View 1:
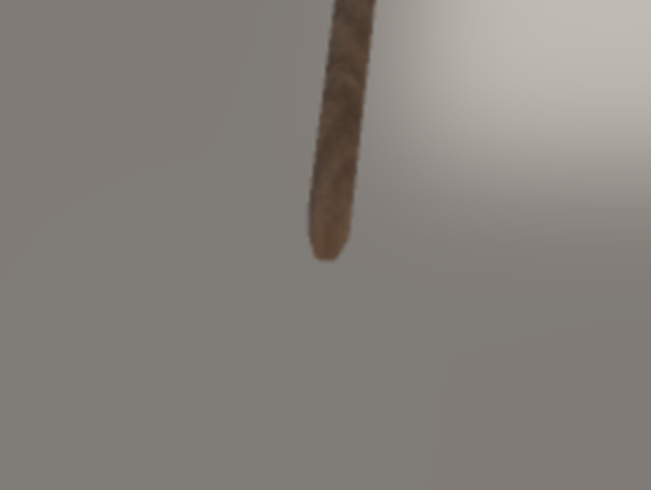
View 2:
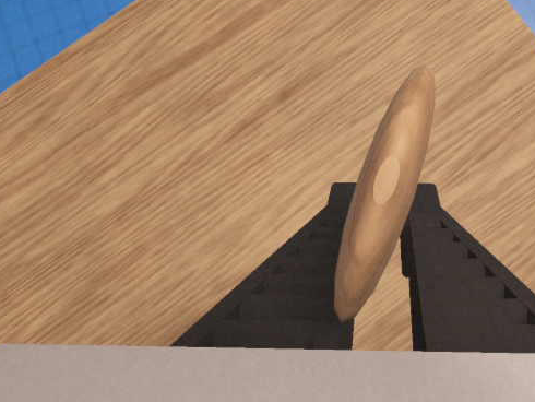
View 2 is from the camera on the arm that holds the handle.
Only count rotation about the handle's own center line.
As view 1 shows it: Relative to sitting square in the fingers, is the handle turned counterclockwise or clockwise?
counterclockwise

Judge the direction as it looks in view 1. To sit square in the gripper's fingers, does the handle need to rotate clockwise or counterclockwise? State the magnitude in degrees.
clockwise, 18.0 deg

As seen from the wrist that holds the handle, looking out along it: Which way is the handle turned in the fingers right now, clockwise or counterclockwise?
clockwise

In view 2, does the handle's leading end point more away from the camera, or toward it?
away

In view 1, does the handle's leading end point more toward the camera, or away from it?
toward
